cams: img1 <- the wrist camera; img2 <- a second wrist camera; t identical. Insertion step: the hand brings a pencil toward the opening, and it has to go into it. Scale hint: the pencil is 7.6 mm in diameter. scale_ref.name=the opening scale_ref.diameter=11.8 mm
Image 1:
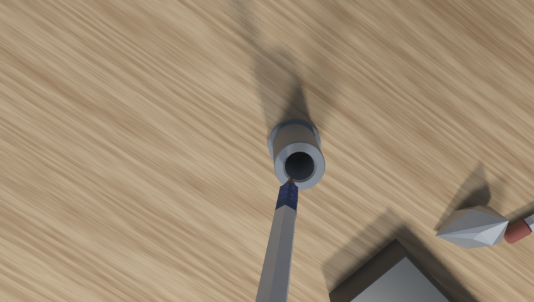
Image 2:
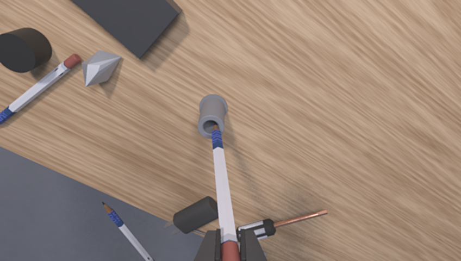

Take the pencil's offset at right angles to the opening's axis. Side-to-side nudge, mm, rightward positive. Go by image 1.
4.2 mm

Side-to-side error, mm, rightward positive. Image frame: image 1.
-4.2 mm

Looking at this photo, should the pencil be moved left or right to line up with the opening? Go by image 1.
It should be moved right.

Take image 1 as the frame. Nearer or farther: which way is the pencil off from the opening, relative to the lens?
Farther

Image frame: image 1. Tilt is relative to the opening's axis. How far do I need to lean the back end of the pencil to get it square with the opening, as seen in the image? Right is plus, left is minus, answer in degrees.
6°

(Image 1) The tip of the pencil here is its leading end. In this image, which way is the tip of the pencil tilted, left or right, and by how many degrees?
Right, 6 degrees
